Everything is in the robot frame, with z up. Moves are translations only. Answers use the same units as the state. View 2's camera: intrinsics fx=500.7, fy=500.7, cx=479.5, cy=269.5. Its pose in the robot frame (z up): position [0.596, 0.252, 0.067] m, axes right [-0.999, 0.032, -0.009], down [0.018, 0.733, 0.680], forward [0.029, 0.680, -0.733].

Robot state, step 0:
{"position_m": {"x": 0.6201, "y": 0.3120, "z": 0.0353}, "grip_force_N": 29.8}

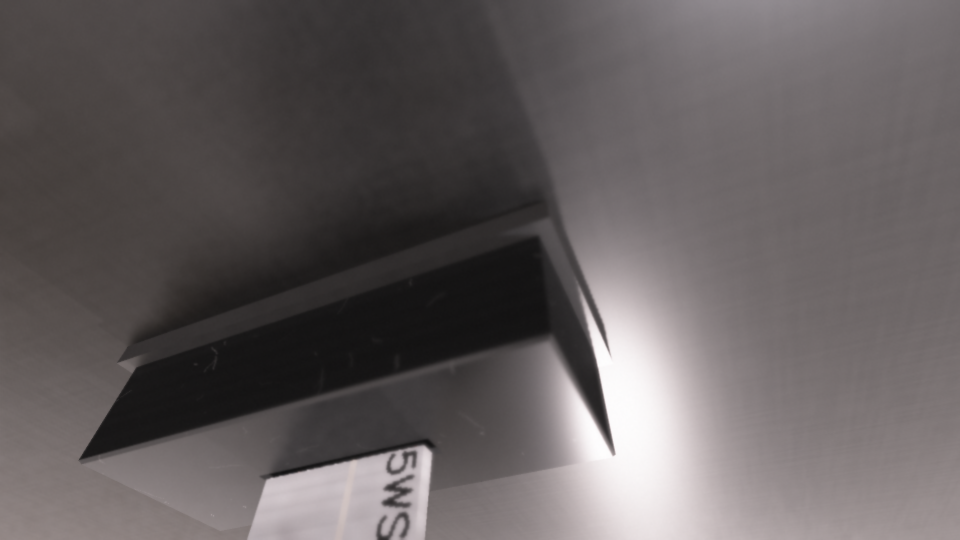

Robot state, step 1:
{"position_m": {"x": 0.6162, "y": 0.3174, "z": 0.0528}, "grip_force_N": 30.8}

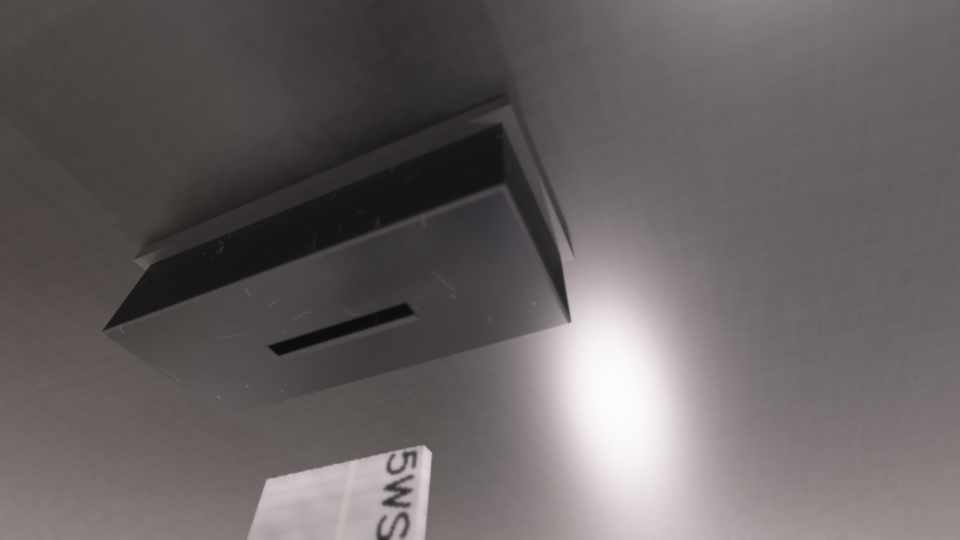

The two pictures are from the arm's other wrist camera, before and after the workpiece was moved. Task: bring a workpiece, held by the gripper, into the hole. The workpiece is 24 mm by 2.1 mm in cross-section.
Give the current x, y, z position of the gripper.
{"x": 0.6162, "y": 0.3174, "z": 0.0528}
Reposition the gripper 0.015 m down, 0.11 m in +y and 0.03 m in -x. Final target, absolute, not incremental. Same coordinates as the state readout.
{"x": 0.5862, "y": 0.4274, "z": 0.0378}
